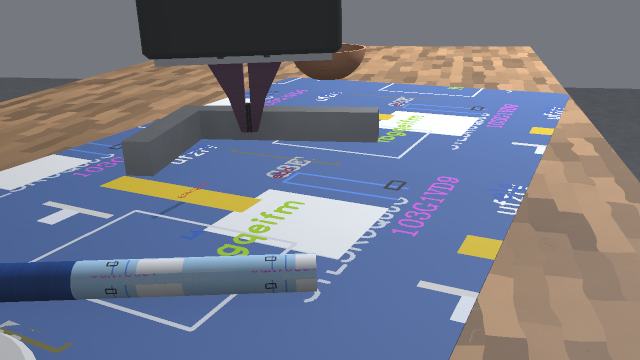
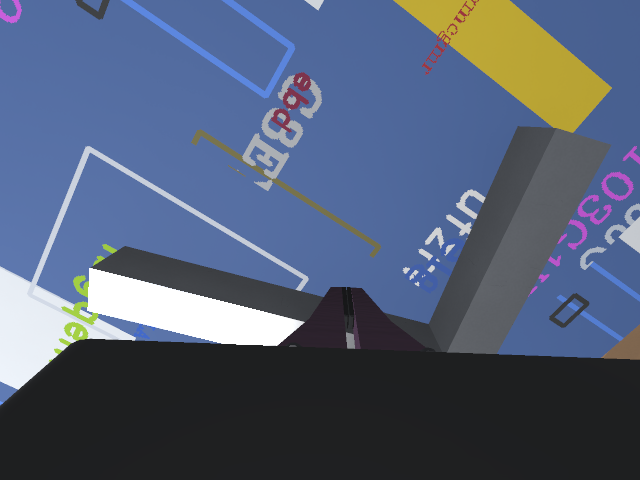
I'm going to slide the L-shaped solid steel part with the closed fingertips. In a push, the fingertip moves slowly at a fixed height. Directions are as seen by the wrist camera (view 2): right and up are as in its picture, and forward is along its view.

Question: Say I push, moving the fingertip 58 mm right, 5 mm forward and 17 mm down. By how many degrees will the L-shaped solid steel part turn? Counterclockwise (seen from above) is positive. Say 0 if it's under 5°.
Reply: 0
